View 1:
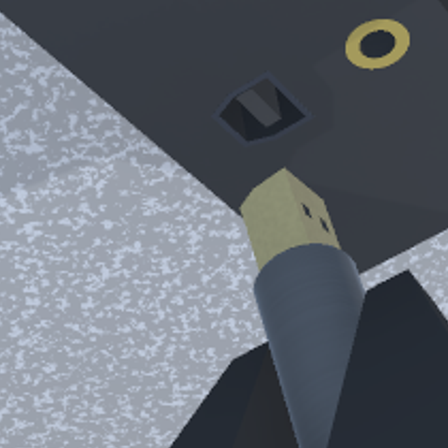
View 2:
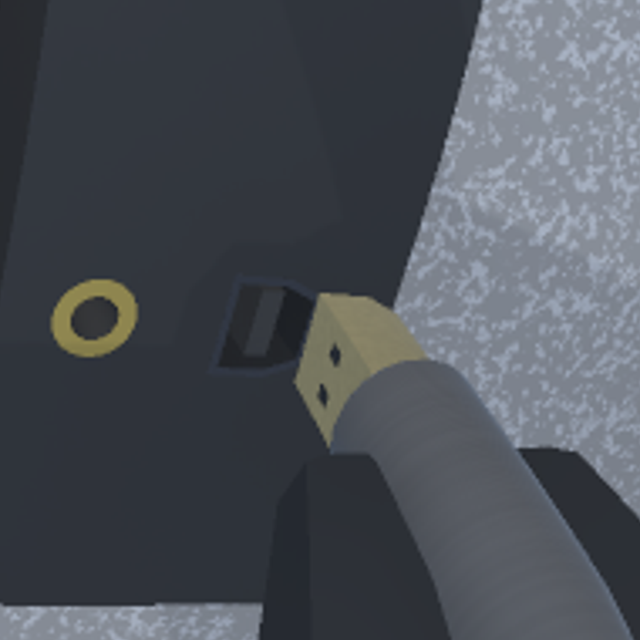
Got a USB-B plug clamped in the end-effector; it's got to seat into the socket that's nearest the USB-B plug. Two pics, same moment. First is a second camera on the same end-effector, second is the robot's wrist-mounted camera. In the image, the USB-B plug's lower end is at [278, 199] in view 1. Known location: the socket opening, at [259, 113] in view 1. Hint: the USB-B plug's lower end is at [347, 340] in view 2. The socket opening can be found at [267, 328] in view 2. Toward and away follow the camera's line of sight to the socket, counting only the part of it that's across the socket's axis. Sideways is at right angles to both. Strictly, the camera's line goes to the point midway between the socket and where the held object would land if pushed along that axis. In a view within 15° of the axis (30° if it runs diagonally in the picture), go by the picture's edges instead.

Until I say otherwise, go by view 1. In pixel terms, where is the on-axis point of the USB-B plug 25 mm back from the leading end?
[333, 369]
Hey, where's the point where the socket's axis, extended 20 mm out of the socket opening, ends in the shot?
[284, 244]
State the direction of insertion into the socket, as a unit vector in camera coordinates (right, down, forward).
[-0.15, -0.79, 0.60]
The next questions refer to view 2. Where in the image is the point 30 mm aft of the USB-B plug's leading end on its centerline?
[499, 595]
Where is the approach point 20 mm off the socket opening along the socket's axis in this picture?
[361, 472]
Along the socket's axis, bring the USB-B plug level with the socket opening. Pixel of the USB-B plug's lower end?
[302, 282]
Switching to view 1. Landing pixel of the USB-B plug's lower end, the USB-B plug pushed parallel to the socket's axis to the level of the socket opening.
[267, 142]
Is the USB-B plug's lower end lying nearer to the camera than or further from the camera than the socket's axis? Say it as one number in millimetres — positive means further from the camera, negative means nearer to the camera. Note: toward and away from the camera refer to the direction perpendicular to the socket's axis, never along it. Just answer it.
5
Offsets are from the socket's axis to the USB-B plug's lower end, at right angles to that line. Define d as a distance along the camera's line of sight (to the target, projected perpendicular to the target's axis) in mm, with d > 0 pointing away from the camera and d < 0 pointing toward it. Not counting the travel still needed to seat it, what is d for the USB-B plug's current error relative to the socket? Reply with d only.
5
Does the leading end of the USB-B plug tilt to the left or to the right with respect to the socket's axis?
left
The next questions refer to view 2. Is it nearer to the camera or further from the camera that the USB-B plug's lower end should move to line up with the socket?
further
